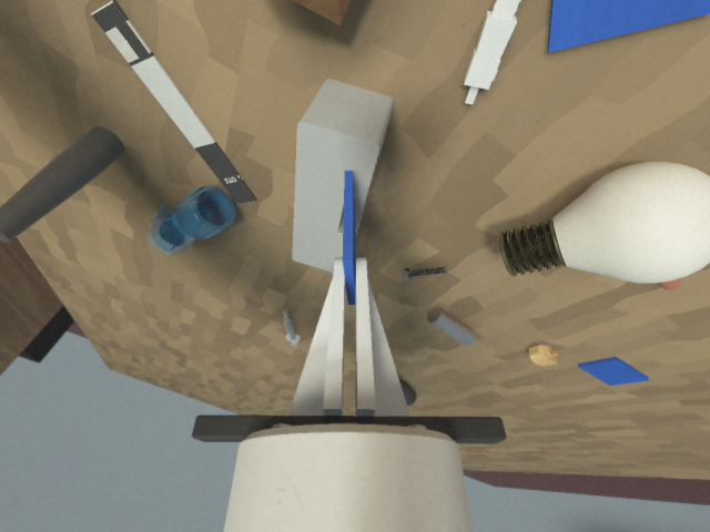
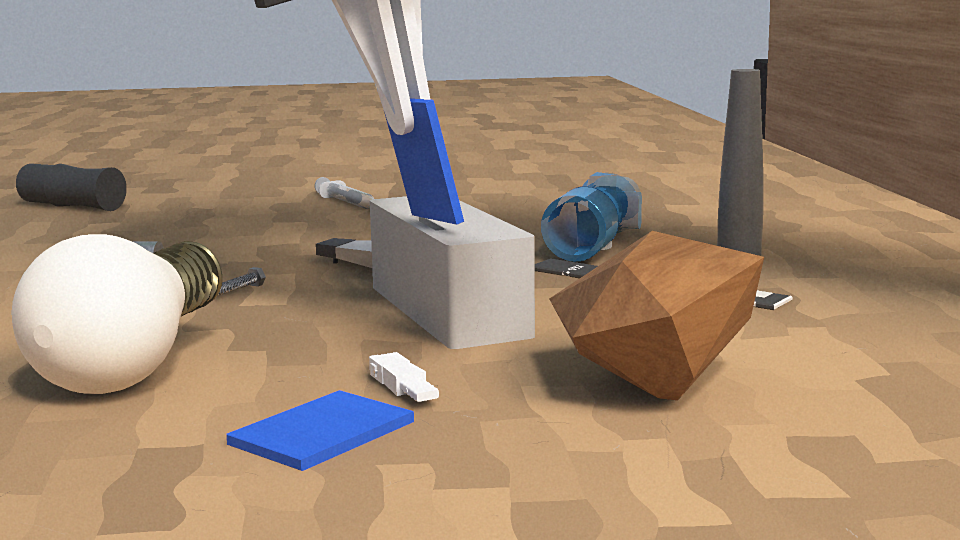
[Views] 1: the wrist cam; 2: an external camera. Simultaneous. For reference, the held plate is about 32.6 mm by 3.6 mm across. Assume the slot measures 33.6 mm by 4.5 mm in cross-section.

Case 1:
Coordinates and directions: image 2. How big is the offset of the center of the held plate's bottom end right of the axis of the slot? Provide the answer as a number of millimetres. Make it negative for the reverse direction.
4.1

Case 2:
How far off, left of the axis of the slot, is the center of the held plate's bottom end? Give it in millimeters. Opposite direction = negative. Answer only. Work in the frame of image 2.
-4.1

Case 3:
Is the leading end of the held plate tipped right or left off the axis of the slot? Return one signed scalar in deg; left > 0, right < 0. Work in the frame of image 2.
-13

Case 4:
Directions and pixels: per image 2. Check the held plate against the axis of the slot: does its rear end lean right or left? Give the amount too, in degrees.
13° left

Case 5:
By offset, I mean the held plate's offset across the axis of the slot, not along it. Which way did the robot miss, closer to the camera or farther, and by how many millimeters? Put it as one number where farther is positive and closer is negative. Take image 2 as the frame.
-14.2 mm

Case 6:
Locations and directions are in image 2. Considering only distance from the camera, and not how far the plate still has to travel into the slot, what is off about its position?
It is too close to the camera

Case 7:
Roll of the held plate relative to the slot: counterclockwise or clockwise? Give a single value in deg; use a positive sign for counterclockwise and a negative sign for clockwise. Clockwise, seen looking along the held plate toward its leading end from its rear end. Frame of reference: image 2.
13

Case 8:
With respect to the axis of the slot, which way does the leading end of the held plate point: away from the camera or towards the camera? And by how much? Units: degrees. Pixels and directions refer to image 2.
5° away

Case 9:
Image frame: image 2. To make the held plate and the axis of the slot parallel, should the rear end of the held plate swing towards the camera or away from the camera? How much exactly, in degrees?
5° away
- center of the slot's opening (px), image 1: (346, 213)
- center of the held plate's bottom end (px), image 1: (350, 198)
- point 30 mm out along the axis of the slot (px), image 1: (330, 258)
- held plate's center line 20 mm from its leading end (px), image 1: (350, 230)
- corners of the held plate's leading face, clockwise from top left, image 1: (344, 170), (352, 170), (355, 221), (349, 221)
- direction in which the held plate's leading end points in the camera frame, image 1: [0.00, -0.81, 0.59]
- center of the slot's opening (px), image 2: (427, 221)
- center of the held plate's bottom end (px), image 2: (437, 218)
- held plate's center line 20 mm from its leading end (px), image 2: (424, 169)
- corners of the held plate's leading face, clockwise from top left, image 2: (412, 215), (419, 212), (464, 221), (456, 225)
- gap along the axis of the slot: 4.1 mm
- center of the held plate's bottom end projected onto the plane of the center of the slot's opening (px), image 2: (437, 229)
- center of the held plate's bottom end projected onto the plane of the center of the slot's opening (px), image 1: (352, 192)

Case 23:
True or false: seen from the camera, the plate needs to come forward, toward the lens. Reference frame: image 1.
False

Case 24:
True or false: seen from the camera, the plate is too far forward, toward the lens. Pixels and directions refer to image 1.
True
